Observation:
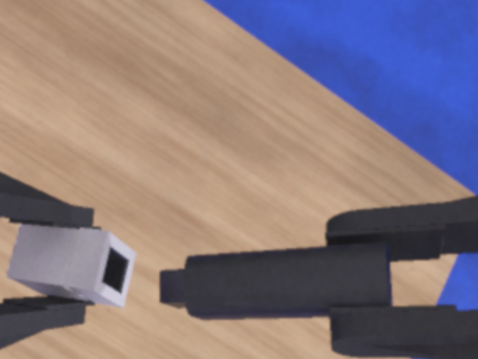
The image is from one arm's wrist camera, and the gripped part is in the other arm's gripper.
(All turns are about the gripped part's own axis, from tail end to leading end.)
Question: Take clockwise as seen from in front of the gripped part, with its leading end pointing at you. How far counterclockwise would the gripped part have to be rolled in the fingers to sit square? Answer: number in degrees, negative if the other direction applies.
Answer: 15
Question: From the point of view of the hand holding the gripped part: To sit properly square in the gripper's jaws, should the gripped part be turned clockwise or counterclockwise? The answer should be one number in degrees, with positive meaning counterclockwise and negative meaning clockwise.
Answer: -15
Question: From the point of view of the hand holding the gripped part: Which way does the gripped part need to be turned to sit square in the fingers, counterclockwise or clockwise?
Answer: Clockwise
